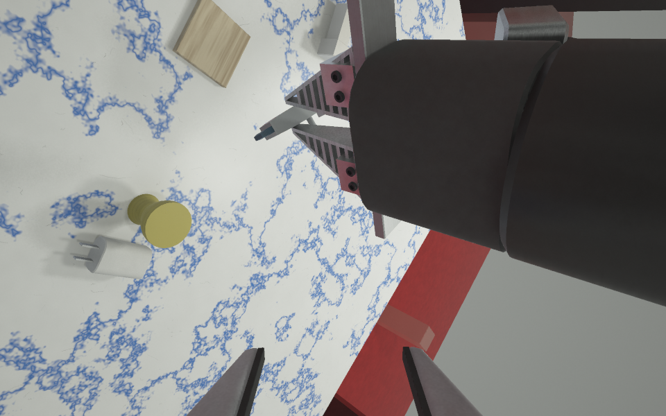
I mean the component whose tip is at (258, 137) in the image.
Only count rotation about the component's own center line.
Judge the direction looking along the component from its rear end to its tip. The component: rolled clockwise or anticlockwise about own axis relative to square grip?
clockwise
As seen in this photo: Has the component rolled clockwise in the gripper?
no
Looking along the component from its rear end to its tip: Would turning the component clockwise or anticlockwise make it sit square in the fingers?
anticlockwise
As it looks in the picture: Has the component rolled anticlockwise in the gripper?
yes
